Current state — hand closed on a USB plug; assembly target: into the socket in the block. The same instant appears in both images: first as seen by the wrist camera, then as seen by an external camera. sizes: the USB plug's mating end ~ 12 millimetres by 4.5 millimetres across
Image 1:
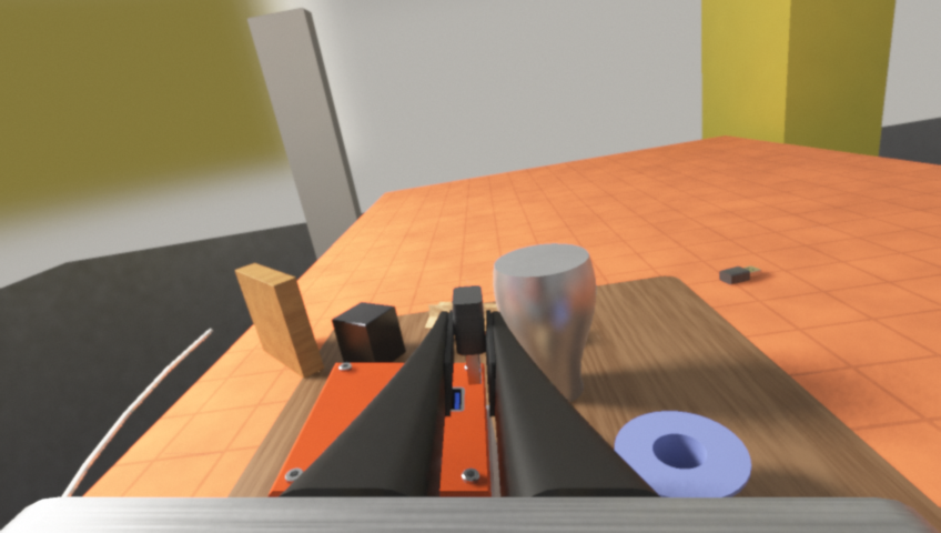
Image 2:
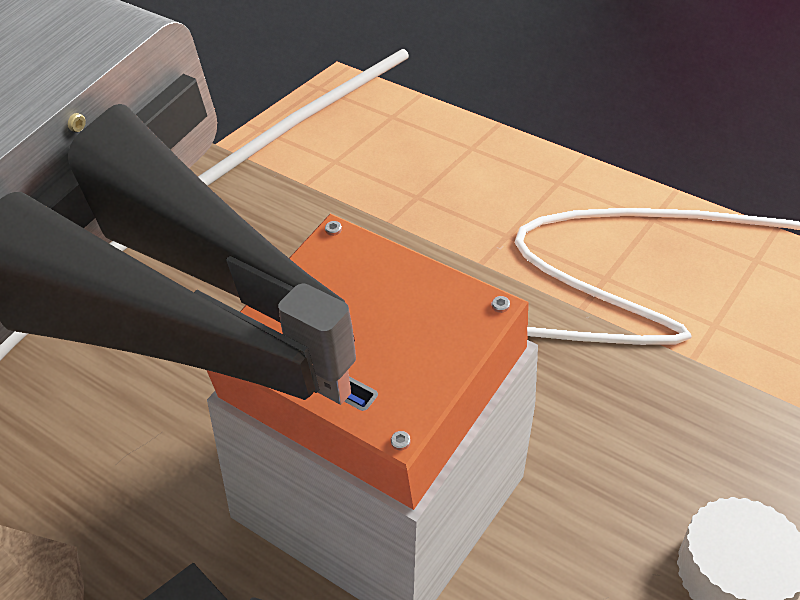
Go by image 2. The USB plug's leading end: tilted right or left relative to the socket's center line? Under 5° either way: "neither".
neither
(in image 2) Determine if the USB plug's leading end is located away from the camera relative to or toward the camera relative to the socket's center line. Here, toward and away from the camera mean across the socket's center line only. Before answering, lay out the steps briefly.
Image 2: leading end at [326, 389], socket at [349, 390]
Image 1: leading end at [474, 375], socket at [454, 398]
Let g be the gap along the axis, d the offset away from image 2's camera, and s the offset to the right in image 2
s ≈ -5.5 mm
In image 2 it looks 1.7 mm out along the axis: 0.55 g + 0.83 d + 0.02 s = 1.7
In image 1 it looks 7.7 mm out along the axis: 0.82 g - 0.41 d + 0.4 s = 7.7
Solving: g = 9.9 mm, d = -4.4 mm
Answer: toward
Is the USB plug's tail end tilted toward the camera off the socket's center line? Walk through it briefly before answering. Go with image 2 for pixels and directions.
If it were straight, the USB plug would be seen about 34° from end-on
It's seen about 38° from end-on
Its tail end leans 38 - 34 = 4° away from the camera, so its leading end points toward the camera
Answer: no
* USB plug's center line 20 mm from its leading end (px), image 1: [469, 322]
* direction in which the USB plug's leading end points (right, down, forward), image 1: [0.09, 0.94, 0.33]
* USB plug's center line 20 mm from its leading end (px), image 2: [318, 336]
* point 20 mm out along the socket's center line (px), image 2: [339, 345]
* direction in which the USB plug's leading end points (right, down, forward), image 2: [0.04, 0.67, 0.74]
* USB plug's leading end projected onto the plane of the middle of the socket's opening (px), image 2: [332, 410]
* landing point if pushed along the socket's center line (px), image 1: [474, 399]
